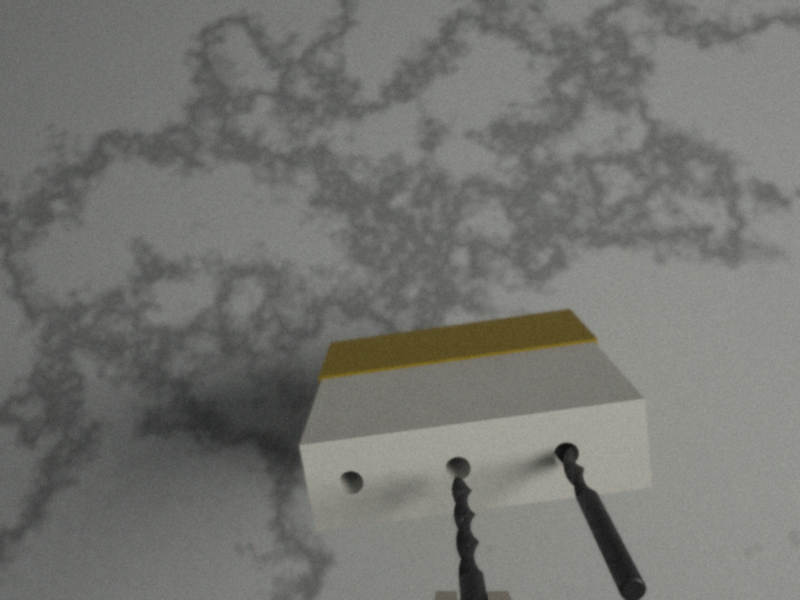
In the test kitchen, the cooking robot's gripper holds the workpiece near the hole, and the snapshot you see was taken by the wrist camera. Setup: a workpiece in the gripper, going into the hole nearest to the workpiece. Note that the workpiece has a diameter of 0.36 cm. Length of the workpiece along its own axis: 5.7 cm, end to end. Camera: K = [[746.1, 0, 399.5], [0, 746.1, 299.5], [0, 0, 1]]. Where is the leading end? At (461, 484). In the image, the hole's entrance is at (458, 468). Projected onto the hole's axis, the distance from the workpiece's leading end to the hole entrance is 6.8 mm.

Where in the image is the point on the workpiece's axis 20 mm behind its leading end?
(467, 539)

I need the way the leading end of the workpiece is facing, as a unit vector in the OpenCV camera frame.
[0.03, -0.19, 0.98]

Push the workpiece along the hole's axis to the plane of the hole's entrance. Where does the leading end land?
(458, 467)

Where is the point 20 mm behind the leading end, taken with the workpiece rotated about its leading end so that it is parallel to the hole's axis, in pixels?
(470, 543)

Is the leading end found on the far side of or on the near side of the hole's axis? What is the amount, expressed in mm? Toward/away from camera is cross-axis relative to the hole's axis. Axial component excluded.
near side, 0.1 mm

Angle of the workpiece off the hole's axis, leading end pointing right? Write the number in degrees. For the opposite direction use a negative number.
1

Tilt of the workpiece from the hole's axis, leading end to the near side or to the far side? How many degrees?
far side, 2°

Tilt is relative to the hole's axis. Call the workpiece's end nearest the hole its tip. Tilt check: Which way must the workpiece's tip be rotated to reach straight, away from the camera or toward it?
The tip must be rotated 2° toward the camera.
